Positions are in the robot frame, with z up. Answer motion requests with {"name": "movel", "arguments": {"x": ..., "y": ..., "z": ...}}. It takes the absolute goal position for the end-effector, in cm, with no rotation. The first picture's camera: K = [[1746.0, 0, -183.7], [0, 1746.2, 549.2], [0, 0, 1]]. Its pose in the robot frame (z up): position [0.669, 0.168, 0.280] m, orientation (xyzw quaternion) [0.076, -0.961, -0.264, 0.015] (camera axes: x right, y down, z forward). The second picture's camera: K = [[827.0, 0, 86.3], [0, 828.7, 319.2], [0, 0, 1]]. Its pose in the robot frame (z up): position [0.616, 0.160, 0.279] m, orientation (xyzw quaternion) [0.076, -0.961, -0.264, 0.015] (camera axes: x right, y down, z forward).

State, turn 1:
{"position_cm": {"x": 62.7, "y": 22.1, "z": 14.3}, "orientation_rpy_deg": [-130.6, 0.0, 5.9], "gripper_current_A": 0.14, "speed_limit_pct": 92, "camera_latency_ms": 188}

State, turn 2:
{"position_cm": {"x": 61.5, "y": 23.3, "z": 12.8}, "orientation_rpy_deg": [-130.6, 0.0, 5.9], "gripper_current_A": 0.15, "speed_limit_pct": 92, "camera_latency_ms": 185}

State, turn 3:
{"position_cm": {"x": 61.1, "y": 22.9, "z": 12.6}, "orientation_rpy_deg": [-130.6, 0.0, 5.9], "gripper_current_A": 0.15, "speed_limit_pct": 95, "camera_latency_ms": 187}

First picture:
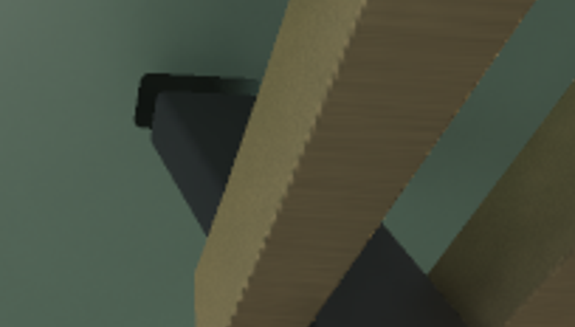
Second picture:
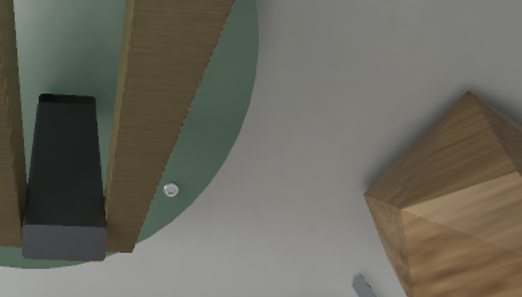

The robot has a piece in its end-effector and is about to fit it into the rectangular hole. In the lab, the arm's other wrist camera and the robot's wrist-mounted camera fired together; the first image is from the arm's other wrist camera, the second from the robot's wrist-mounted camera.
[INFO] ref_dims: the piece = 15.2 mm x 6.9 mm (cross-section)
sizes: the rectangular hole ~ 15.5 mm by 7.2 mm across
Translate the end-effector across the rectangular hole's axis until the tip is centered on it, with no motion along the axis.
{"name": "movel", "arguments": {"x": 61.1, "y": 23.0, "z": 12.6}}
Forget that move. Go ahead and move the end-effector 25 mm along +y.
{"name": "movel", "arguments": {"x": 61.1, "y": 25.4, "z": 12.6}}
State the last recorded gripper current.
0.15 A
